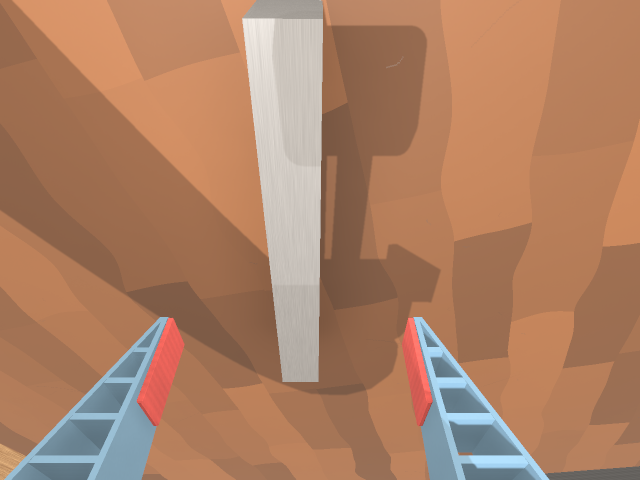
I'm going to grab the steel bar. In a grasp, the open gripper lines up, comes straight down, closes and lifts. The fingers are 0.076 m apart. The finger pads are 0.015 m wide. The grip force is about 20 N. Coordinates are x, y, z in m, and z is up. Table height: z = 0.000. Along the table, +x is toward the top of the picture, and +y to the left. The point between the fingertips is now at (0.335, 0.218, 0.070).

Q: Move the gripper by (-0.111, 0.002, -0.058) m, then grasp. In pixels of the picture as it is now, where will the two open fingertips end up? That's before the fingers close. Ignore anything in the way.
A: (244, 357) and (361, 357)

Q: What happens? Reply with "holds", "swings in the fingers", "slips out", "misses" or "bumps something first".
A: swings in the fingers

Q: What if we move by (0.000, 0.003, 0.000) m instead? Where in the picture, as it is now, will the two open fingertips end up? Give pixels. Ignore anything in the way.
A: (169, 331) and (394, 330)

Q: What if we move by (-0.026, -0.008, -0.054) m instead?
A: (241, 271) and (395, 270)

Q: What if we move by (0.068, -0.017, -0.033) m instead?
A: (214, 93) and (481, 93)
